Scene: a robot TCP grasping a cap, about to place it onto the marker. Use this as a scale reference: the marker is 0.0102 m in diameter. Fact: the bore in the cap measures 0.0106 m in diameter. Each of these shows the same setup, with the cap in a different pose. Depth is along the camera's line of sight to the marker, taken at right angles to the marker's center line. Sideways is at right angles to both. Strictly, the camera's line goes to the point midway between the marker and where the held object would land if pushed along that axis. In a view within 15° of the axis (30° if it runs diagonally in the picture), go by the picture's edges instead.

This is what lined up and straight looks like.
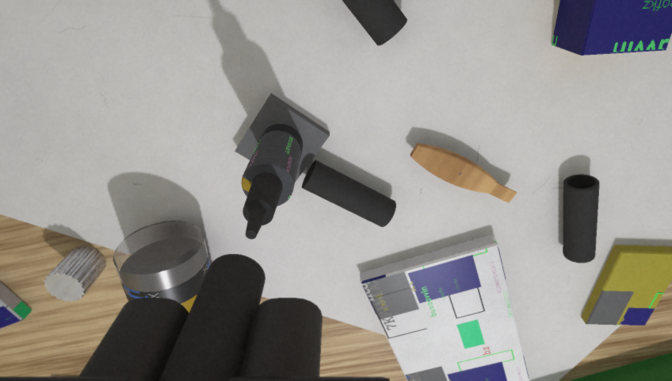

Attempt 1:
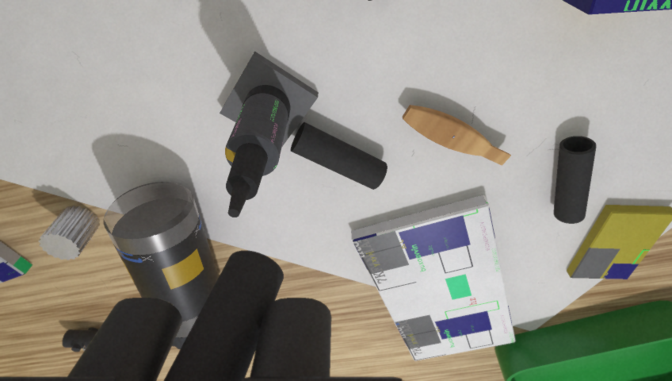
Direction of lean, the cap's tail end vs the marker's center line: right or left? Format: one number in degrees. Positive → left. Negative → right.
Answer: 11
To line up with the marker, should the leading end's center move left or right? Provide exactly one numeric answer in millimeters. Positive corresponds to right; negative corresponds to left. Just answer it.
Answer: -9
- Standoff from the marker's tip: 18 mm

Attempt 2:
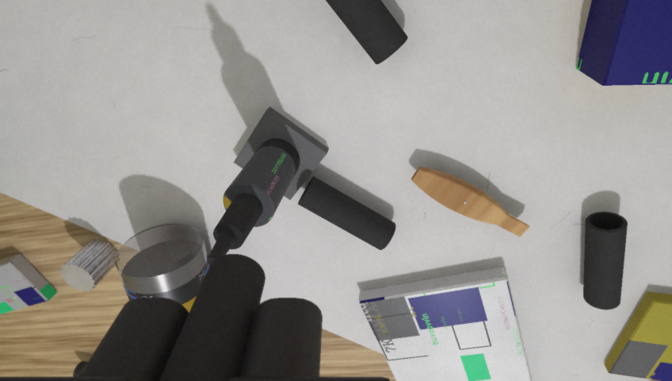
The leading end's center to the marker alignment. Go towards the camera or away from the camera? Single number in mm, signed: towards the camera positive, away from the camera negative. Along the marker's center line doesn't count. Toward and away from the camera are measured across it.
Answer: -10
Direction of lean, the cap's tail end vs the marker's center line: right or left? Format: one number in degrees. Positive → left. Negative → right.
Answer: -7
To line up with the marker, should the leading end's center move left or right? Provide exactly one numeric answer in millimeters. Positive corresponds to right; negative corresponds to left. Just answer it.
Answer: -7
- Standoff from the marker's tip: 9 mm

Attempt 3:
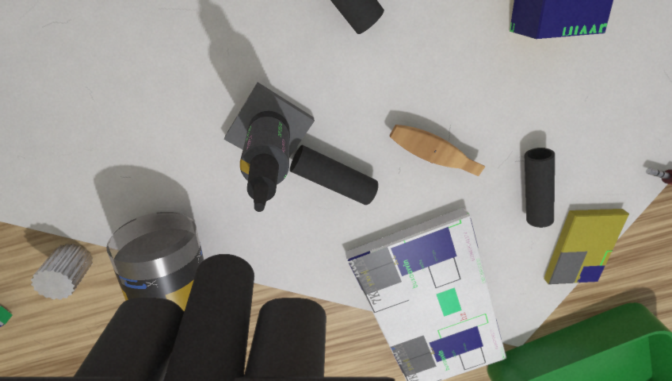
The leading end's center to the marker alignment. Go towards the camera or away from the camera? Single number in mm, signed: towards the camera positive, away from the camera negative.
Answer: 3
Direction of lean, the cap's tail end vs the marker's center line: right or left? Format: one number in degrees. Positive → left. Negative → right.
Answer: 0
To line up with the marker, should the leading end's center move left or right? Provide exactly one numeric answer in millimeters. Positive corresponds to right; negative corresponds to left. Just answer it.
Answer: 5
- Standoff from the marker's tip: 27 mm

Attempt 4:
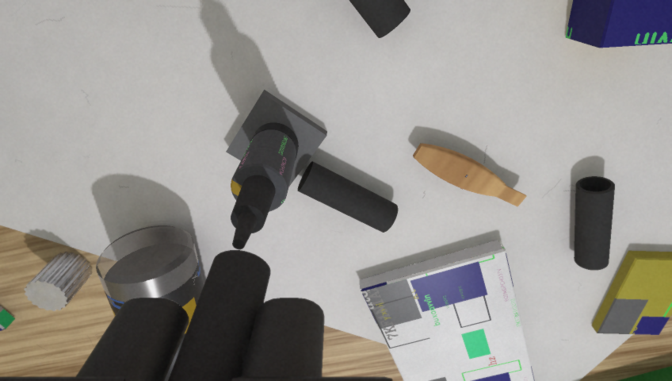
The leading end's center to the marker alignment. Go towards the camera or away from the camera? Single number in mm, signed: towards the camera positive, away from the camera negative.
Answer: 0
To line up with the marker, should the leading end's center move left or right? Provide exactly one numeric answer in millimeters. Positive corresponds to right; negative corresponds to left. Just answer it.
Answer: -3
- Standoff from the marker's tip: 7 mm

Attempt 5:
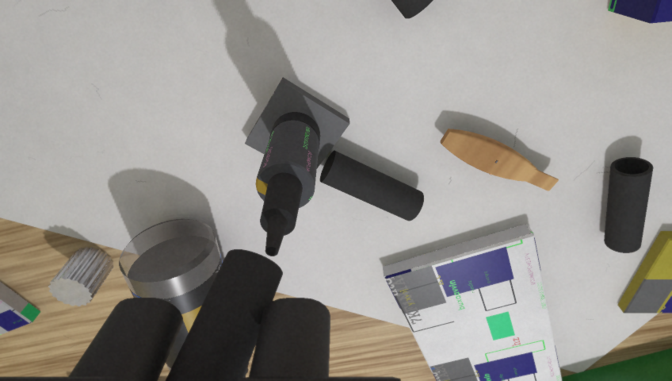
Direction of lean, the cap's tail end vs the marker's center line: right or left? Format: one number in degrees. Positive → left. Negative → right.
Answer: 10
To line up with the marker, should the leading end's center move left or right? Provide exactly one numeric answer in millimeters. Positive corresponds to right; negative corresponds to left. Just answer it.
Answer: 3
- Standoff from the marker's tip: 4 mm

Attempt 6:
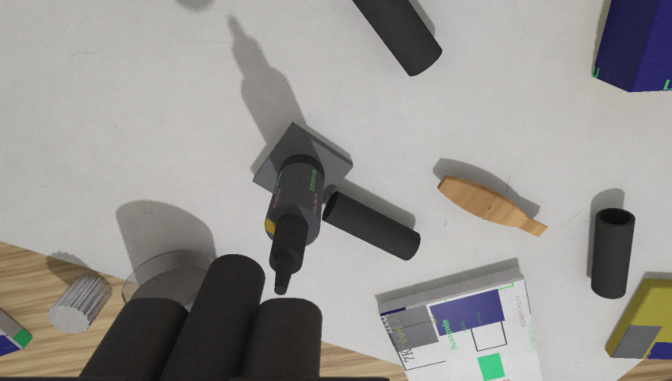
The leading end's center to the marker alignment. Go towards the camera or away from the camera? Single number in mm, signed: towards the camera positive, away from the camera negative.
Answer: -4
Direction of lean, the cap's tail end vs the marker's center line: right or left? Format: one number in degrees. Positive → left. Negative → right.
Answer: 0
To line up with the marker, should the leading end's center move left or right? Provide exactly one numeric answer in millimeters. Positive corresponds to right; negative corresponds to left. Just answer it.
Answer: 11
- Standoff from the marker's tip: 2 mm

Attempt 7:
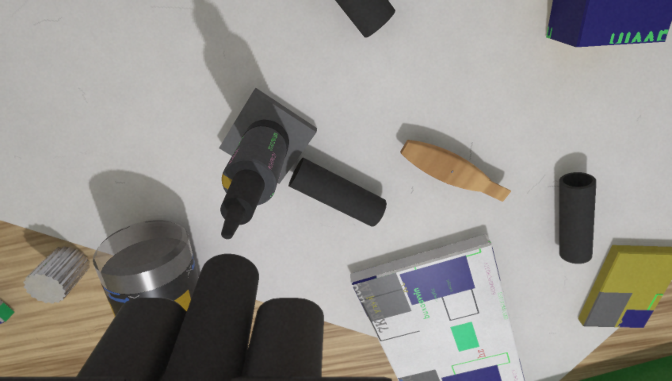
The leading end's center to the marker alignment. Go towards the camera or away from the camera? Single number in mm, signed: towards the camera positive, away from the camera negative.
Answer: 2
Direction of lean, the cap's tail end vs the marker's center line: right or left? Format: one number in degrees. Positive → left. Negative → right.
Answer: -4
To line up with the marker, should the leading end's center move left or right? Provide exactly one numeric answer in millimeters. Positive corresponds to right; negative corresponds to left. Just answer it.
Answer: -4
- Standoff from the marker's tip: 12 mm
